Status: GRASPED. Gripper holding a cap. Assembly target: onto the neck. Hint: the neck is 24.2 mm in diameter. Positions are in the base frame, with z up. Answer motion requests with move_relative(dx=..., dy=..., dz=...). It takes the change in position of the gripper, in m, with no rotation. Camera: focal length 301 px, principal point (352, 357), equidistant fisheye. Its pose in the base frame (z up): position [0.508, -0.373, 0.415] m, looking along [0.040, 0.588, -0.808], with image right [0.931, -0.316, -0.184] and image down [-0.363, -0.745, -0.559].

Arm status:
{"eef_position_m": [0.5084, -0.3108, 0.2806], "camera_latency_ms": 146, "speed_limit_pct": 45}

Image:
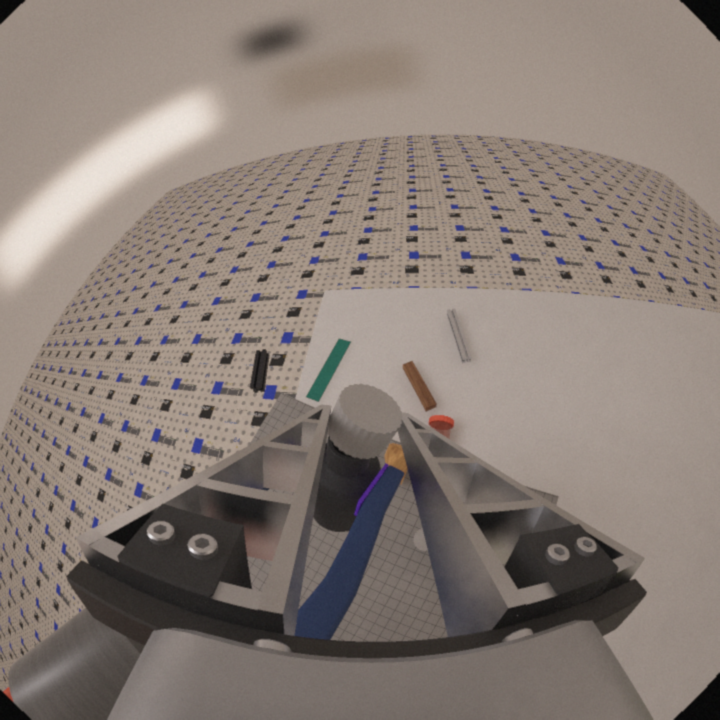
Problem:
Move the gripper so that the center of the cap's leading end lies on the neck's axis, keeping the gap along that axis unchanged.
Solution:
move_relative(dx=-0.0011, dy=0.0033, dz=-0.0004)
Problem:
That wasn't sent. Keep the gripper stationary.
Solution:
move_relative(dx=0.0000, dy=0.0000, dz=0.0000)
